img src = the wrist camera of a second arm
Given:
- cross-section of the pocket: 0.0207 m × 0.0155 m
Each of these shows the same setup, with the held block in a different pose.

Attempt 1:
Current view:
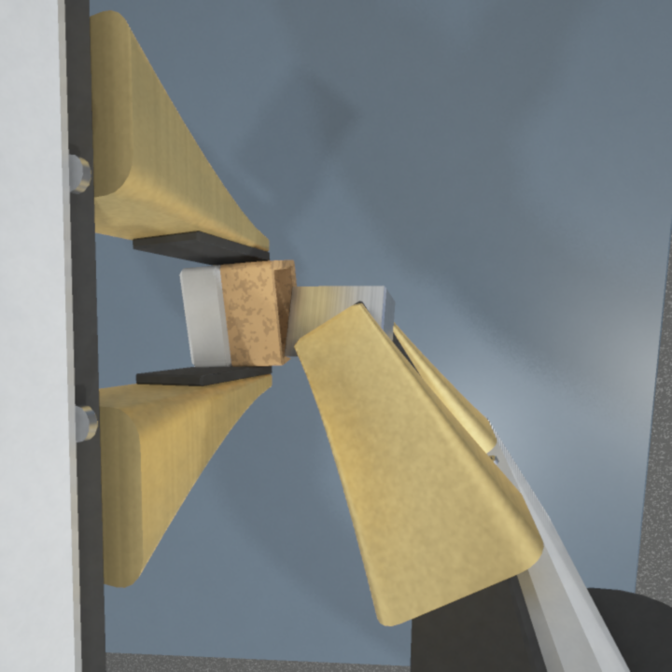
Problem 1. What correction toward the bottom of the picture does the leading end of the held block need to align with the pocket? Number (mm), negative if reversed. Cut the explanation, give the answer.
-4.5
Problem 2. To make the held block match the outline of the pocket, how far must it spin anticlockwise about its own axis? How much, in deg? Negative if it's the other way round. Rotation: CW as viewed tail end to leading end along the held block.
22
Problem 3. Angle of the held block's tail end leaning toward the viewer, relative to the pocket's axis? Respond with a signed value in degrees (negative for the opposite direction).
7
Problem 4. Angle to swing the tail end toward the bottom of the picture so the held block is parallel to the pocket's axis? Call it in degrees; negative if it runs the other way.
-4
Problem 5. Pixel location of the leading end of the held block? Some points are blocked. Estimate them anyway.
(297, 326)
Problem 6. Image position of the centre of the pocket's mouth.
(288, 309)
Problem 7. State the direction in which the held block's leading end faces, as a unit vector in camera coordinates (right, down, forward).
[-0.95, -0.03, 0.32]

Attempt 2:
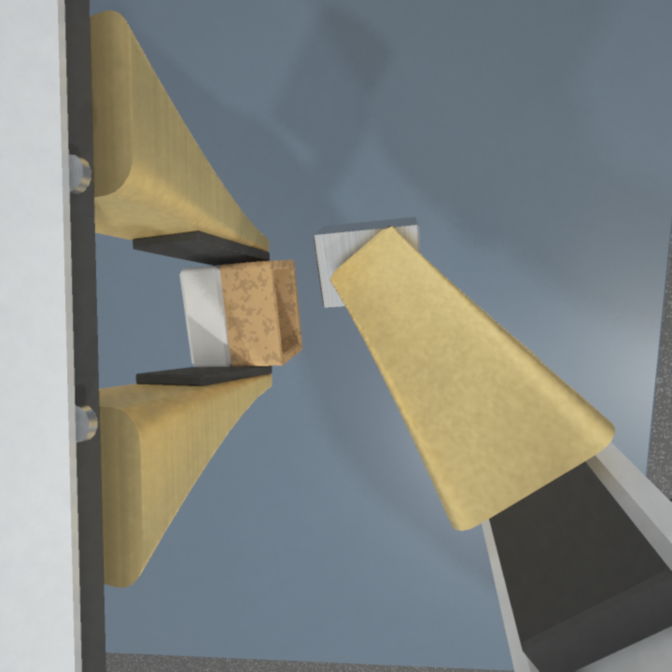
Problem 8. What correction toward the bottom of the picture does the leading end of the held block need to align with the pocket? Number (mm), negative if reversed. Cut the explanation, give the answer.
10.3
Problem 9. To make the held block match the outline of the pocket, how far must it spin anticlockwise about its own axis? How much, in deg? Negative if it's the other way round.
-13
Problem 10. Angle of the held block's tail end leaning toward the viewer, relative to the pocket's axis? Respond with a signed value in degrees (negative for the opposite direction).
-1
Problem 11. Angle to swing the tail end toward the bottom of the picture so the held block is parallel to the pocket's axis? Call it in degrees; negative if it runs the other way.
0
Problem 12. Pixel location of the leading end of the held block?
(322, 266)
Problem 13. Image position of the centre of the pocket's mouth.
(288, 309)
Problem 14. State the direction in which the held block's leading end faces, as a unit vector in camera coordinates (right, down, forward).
[-0.98, 0.06, 0.17]

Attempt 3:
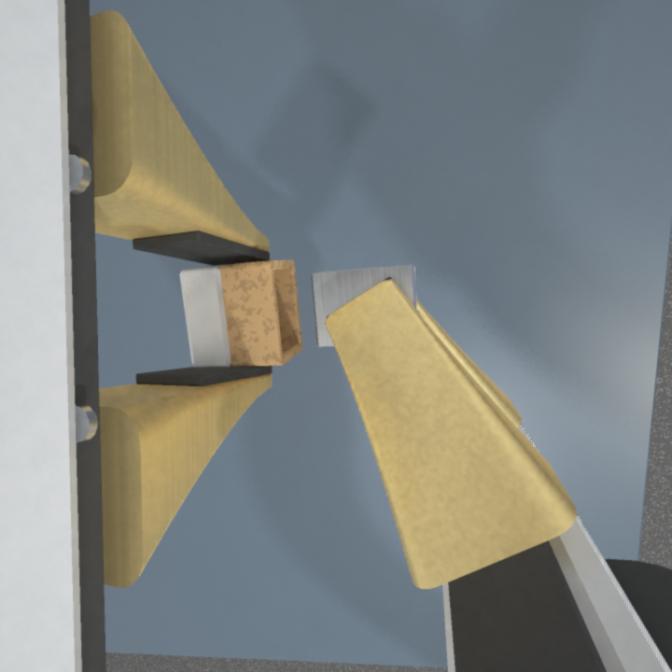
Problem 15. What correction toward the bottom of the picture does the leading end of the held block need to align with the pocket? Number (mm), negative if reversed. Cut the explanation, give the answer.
0.0
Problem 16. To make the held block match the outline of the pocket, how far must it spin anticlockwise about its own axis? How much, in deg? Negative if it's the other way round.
0
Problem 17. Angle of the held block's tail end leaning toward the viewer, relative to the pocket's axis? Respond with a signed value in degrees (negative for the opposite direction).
0
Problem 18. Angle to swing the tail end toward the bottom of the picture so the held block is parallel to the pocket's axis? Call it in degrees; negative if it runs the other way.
0
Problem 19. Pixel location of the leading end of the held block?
(319, 307)
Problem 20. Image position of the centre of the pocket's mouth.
(288, 309)
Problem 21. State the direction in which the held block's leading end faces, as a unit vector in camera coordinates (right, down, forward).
[-0.98, 0.05, 0.20]

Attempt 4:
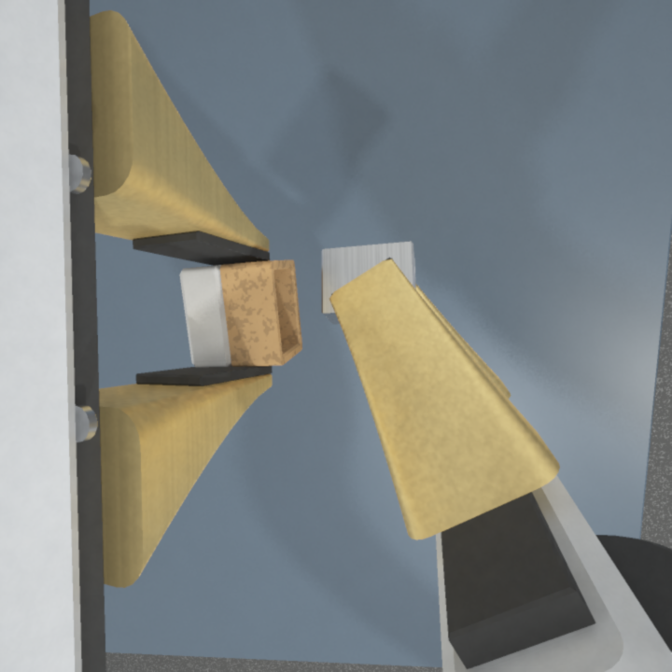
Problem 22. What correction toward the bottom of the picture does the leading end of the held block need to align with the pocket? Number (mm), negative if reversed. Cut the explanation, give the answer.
5.0
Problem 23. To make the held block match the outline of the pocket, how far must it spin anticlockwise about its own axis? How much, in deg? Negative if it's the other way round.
22
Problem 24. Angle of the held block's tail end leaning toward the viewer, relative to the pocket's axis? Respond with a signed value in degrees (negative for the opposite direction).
0
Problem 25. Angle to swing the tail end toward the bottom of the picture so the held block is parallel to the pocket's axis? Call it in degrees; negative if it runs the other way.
0
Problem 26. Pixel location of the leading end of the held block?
(326, 288)
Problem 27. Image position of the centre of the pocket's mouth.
(288, 309)
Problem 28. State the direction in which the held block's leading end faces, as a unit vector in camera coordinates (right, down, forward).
[-0.98, 0.05, 0.20]

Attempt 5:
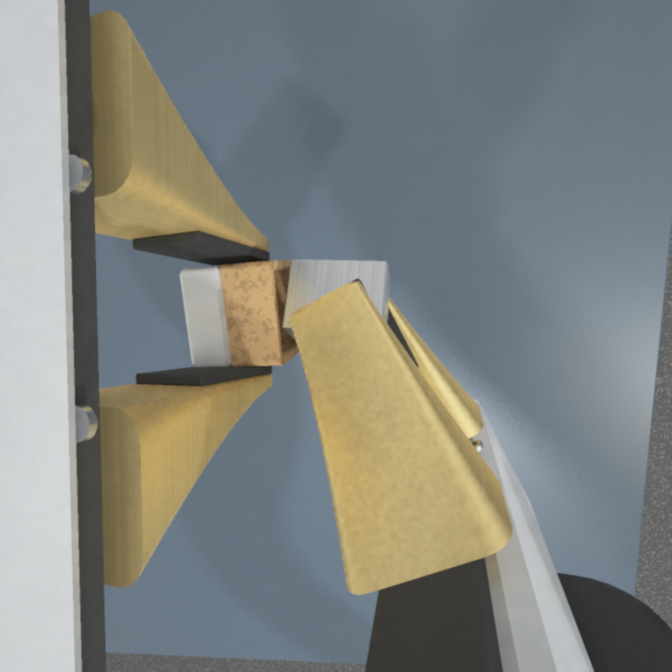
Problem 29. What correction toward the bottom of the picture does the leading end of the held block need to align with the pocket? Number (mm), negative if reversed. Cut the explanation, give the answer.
2.0
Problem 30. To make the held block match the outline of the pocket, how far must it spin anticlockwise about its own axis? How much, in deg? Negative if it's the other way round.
26
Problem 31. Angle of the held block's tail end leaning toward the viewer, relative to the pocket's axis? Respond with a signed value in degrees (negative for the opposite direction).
0
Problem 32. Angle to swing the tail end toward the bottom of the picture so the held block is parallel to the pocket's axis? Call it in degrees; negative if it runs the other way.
-6
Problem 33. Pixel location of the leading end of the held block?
(292, 301)
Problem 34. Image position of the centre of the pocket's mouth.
(288, 309)
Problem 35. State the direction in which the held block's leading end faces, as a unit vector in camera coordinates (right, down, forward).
[-0.98, -0.05, 0.18]

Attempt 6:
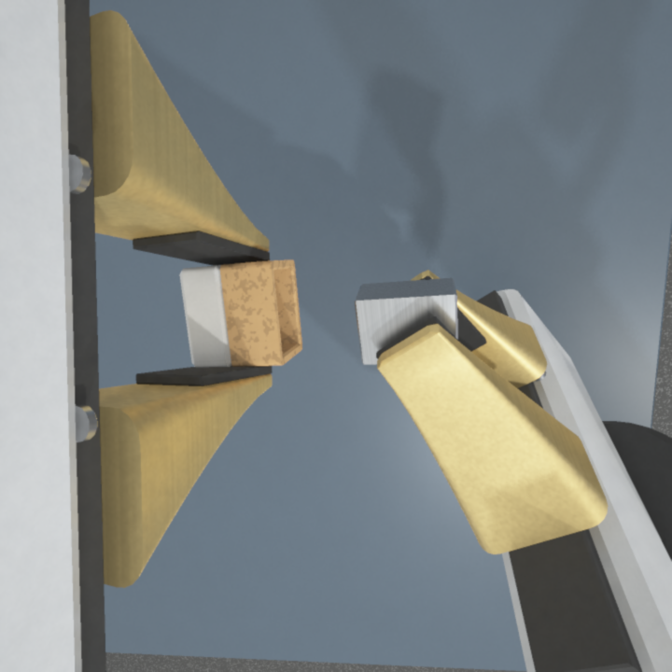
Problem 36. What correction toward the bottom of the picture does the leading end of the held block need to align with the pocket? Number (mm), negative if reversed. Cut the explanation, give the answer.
-4.8
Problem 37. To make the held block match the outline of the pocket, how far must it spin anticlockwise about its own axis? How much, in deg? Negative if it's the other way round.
-15
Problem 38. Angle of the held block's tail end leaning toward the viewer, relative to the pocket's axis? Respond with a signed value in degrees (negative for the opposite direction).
1
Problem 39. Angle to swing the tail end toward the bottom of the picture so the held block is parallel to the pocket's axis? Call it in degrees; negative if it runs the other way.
0
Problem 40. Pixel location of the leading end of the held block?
(360, 323)
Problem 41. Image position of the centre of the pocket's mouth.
(288, 309)
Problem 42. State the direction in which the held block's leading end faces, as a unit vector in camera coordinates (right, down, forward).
[-0.98, 0.04, 0.21]

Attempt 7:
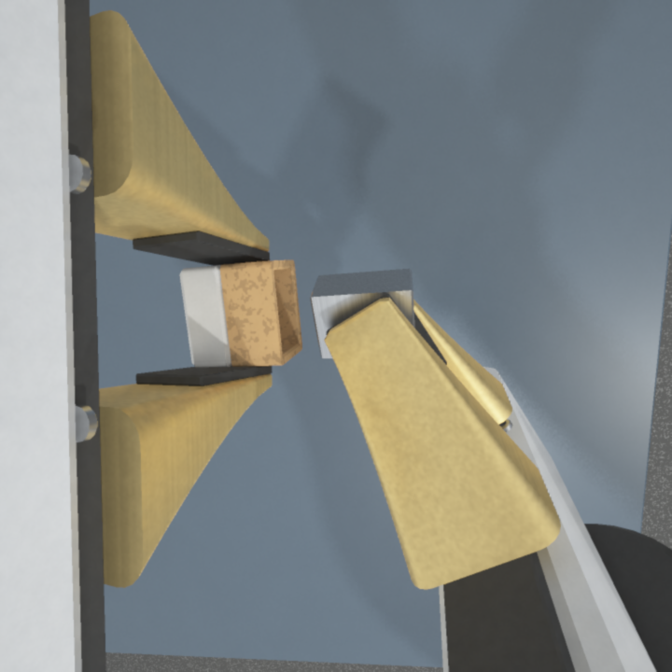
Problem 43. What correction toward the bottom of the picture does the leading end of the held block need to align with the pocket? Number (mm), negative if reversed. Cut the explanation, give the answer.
-2.3
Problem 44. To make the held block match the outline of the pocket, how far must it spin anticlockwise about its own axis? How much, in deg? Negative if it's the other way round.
-22
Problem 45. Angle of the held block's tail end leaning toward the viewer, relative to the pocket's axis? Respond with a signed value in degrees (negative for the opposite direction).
-2
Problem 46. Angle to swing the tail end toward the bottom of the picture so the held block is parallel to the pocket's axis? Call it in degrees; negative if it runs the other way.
0
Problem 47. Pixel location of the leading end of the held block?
(318, 316)
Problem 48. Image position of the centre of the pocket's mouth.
(288, 309)
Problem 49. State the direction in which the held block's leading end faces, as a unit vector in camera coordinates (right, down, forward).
[-0.98, 0.05, 0.17]

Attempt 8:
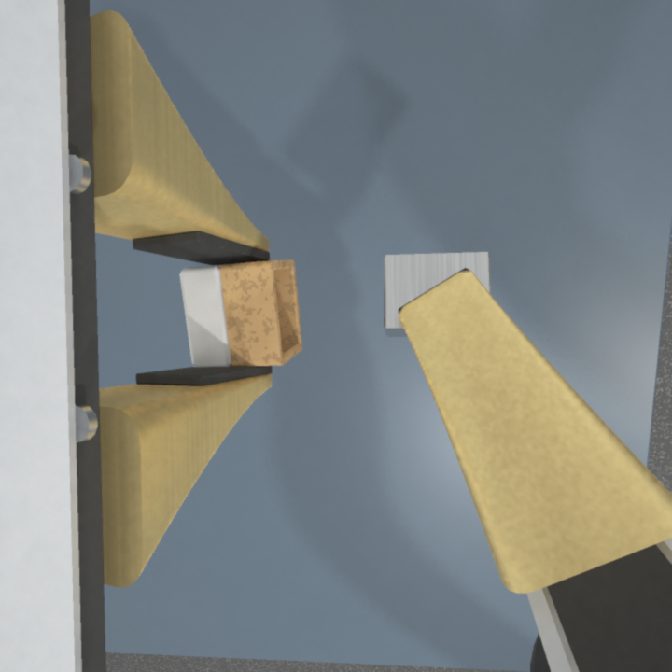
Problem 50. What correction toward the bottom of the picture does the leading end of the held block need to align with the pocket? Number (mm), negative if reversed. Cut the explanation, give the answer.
1.5
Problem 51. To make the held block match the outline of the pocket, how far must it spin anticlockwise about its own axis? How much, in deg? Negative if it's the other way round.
20
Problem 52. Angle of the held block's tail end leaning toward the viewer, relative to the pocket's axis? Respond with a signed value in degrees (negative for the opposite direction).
-2
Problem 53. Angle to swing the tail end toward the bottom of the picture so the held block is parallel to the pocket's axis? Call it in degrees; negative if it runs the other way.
-3
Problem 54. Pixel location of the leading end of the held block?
(385, 297)
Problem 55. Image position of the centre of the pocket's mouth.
(288, 309)
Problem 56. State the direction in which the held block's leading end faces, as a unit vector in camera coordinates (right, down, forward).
[-0.99, 0.00, 0.15]
